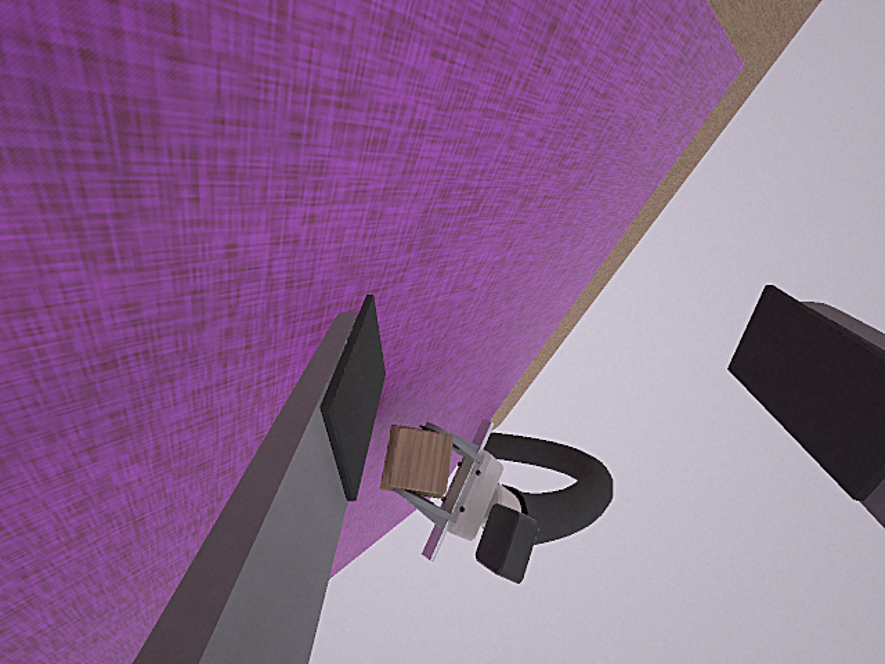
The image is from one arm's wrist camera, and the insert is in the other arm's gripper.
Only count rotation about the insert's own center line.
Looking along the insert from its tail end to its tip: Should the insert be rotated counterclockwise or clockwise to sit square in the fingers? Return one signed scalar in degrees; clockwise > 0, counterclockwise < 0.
-19
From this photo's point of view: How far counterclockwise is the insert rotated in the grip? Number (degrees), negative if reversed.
19
